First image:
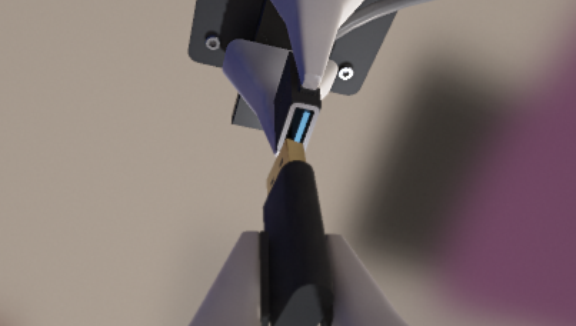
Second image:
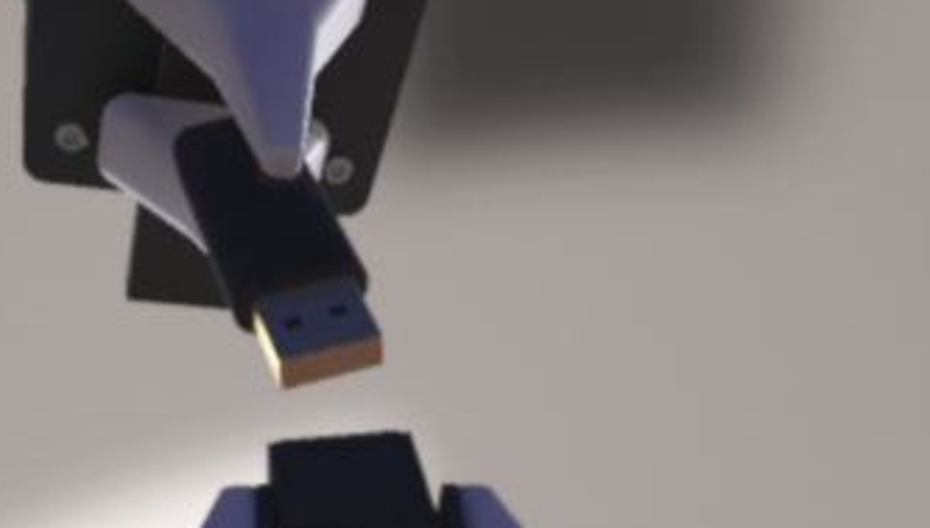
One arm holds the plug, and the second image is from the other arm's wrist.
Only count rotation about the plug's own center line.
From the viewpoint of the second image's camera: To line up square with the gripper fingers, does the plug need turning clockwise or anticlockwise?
clockwise
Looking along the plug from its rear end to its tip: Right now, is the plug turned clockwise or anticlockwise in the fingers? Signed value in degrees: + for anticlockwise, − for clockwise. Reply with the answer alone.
-18.7
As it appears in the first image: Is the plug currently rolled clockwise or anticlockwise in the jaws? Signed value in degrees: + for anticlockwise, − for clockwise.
-18.7
